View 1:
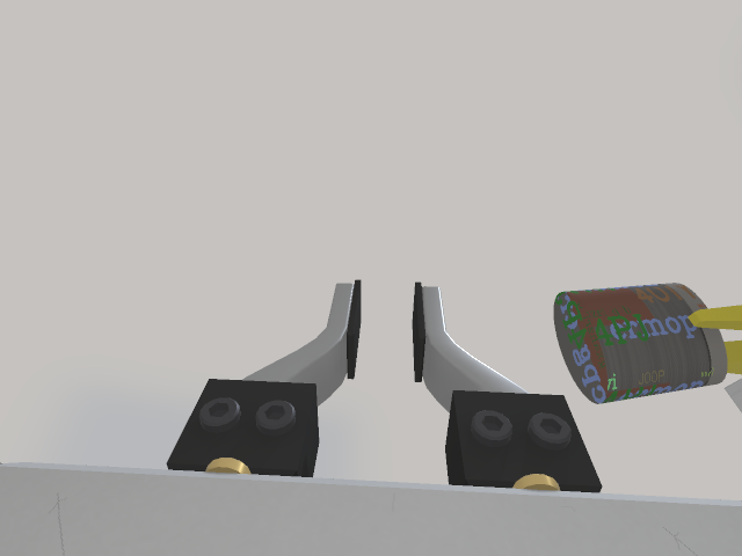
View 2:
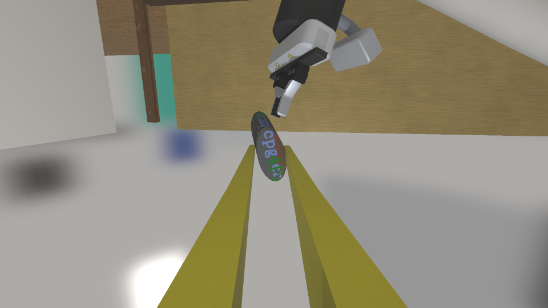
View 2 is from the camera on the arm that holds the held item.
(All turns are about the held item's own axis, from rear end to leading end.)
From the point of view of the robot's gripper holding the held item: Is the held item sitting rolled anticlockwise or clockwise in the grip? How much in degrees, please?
Anticlockwise, 13.4°
